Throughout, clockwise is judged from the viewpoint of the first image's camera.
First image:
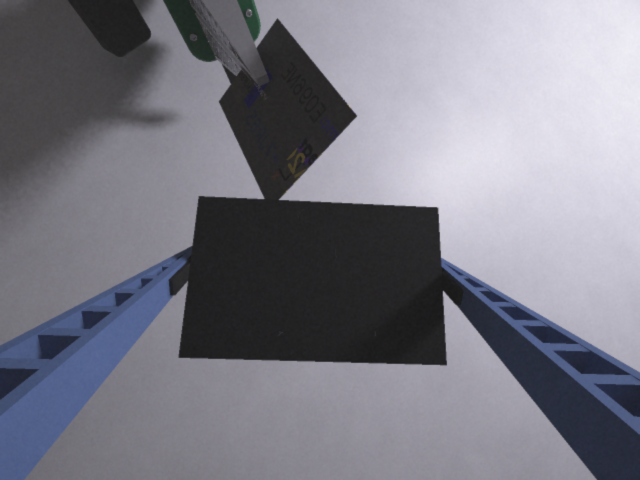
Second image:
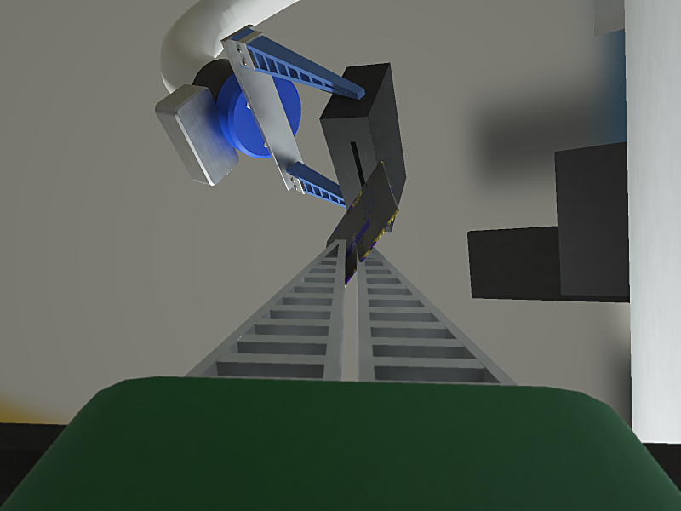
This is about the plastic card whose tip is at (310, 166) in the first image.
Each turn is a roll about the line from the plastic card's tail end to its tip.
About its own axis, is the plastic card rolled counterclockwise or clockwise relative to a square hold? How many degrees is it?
Counterclockwise, 32°
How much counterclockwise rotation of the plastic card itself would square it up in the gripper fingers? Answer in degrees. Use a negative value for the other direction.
-32
